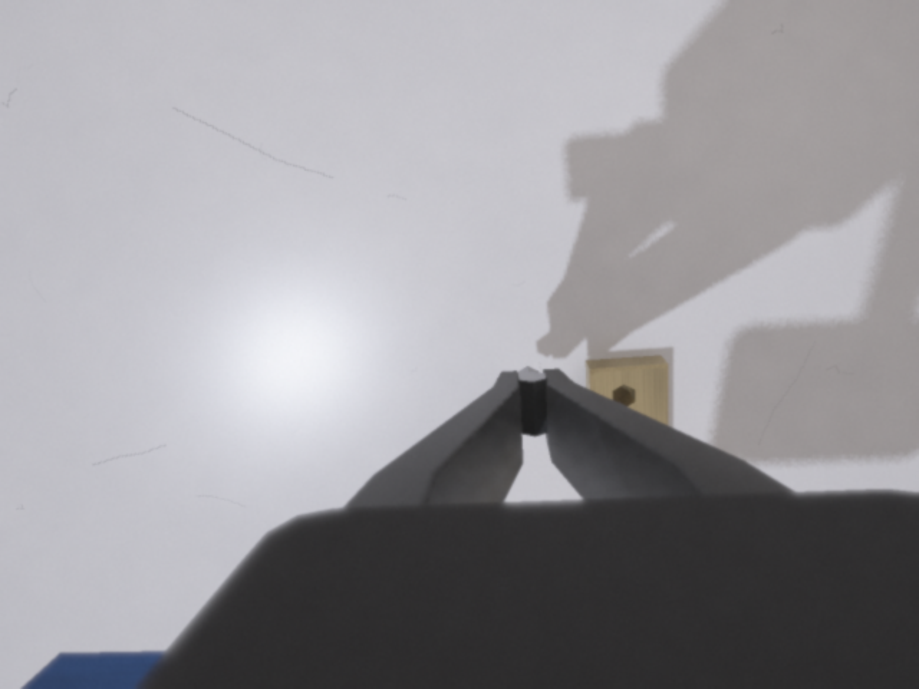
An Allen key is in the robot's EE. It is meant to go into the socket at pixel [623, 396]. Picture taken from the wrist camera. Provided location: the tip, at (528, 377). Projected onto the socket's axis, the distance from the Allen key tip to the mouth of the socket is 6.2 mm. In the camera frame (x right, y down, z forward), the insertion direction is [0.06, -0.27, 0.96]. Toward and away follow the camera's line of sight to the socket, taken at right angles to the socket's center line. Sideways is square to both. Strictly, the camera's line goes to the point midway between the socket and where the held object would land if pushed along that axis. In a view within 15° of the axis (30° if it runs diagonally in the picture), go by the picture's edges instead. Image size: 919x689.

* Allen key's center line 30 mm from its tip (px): (533, 415)
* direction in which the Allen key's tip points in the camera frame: [0.06, -0.27, 0.96]
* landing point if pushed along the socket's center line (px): (527, 370)
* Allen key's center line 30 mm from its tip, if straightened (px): (533, 414)
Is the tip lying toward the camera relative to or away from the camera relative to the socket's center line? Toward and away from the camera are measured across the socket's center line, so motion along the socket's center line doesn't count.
toward
